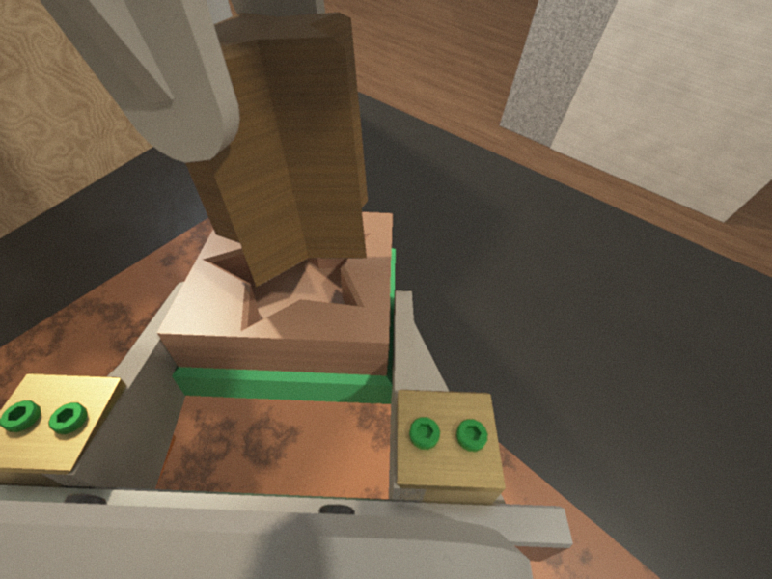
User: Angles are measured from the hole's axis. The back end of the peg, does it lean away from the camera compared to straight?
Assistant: Yes
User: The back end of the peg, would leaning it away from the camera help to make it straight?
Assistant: No
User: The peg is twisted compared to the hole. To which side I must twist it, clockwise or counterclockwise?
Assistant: Clockwise
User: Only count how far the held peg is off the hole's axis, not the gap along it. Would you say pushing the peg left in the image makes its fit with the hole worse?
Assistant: No
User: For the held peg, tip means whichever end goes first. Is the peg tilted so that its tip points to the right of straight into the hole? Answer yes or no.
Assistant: yes
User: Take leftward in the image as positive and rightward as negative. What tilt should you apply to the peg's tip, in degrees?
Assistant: 4°
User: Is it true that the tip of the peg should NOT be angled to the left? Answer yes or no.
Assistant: no
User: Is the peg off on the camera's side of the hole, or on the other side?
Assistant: the camera's side
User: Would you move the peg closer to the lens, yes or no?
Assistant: No
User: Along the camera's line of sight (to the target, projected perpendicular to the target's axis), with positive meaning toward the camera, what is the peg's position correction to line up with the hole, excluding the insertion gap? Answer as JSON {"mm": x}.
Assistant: {"mm": -1}
